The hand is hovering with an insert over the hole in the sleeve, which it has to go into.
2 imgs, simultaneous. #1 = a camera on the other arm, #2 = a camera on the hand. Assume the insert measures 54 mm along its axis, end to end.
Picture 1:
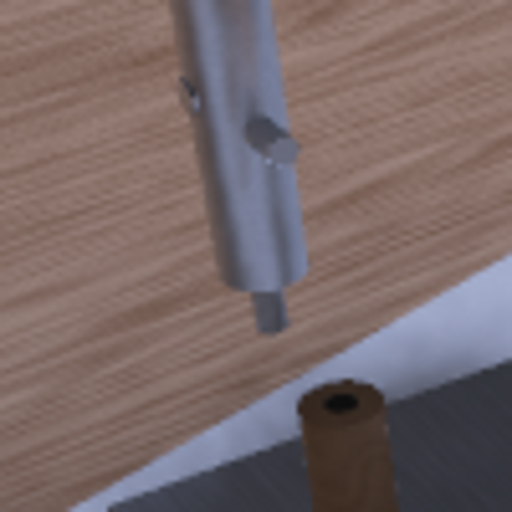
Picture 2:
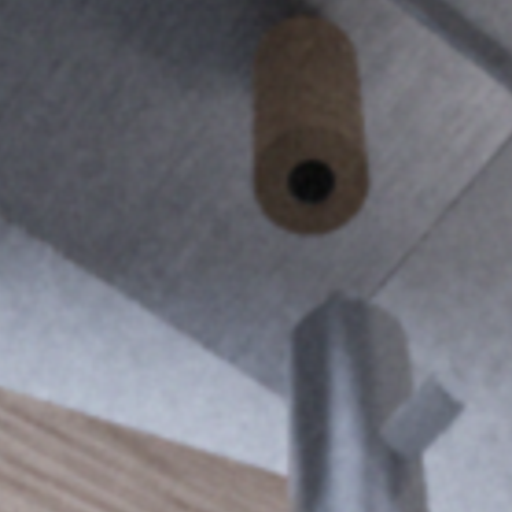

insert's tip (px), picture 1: (272, 326)
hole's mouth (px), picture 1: (341, 403)
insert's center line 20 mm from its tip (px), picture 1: (245, 156)
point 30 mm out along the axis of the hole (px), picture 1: (305, 155)
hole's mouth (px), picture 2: (311, 182)
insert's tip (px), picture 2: (344, 307)
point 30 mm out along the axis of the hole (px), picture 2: (320, 381)
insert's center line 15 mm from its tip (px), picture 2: (351, 412)
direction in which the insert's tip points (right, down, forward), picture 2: [0.00, -0.66, 0.75]
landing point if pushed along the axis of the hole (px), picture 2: (340, 244)
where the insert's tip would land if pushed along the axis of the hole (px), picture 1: (285, 407)
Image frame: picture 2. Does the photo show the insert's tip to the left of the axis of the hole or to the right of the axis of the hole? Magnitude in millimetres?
2.1 mm right
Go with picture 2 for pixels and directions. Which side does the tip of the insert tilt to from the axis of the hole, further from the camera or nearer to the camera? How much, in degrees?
0.0 deg
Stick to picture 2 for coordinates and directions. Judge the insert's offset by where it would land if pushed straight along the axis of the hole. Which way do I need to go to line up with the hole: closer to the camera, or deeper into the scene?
Closer to the camera.
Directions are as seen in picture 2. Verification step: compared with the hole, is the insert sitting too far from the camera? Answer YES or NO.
YES
